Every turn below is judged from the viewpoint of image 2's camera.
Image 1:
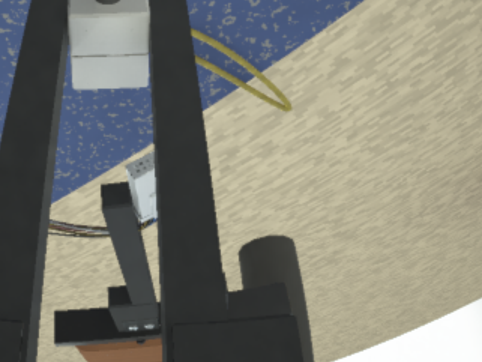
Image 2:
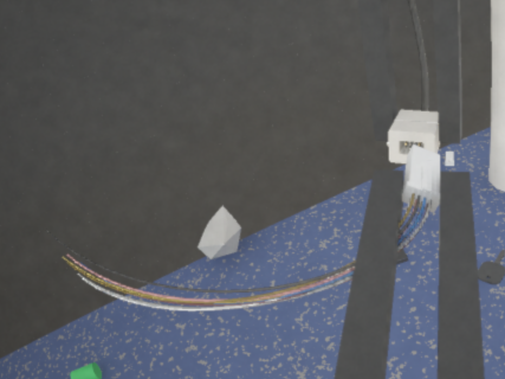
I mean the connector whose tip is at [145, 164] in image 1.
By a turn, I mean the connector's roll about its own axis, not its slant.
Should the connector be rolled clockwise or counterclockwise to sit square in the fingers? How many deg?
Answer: Counterclockwise, 24 degrees
